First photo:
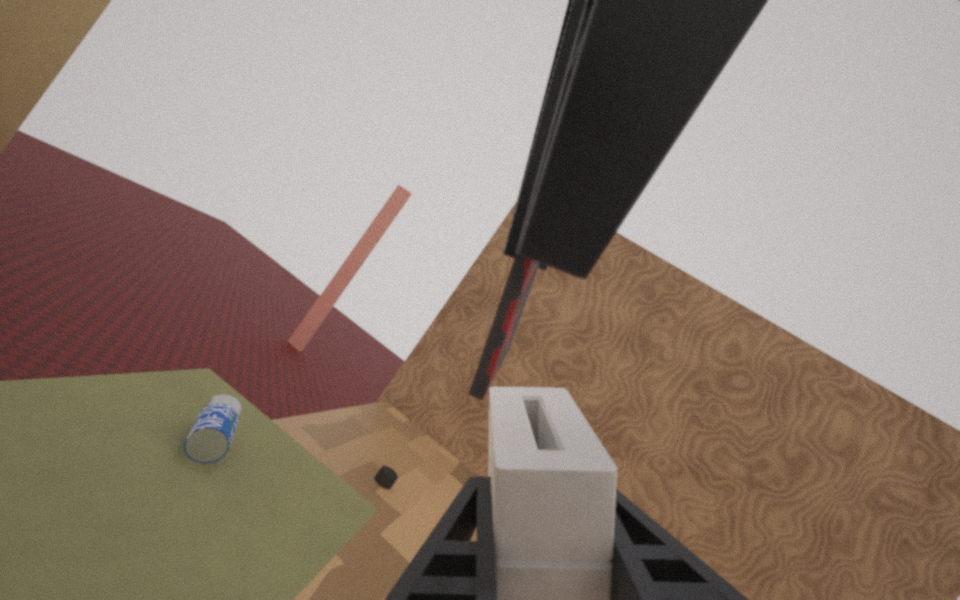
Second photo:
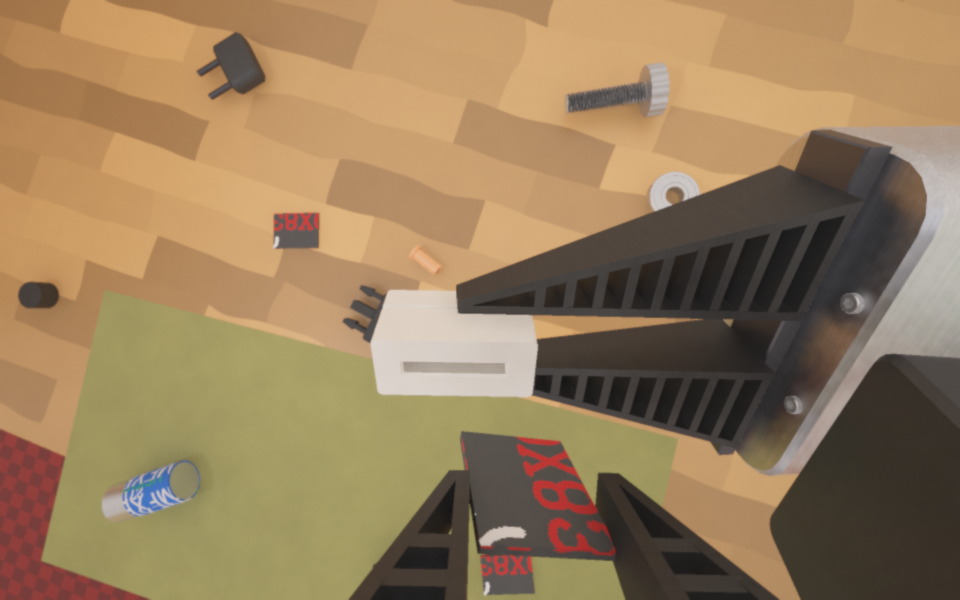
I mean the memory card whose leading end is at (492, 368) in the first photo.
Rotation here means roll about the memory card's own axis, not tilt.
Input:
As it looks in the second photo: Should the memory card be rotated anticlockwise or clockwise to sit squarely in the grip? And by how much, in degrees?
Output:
10.1 deg anticlockwise

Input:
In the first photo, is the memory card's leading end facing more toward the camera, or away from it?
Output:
Away
